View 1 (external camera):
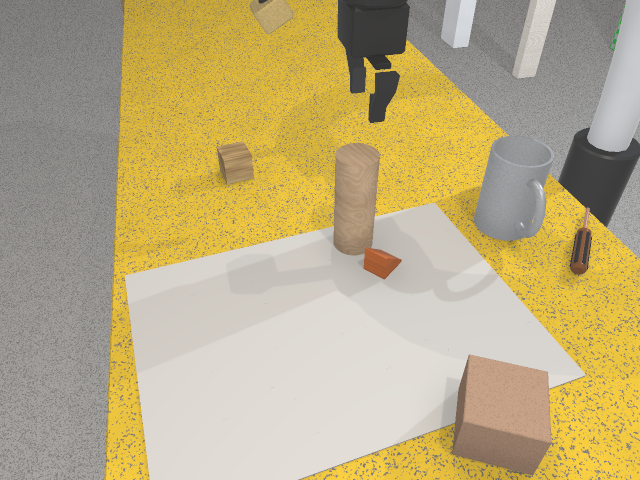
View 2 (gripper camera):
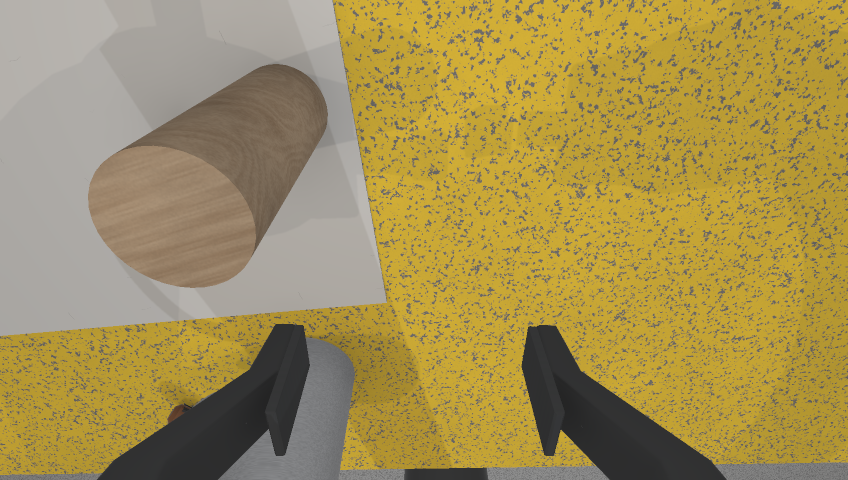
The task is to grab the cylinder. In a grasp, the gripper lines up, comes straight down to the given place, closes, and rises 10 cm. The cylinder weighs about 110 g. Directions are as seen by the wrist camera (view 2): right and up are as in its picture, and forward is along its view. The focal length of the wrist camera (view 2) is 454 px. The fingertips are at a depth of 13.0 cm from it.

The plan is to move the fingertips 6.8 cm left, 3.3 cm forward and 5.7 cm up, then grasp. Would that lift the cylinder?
Yes.

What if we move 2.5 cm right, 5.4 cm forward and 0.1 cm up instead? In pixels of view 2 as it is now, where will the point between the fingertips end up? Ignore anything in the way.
(480, 311)

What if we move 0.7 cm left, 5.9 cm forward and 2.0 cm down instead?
(402, 360)

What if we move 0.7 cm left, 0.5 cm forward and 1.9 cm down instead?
(393, 404)

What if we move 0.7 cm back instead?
(415, 351)
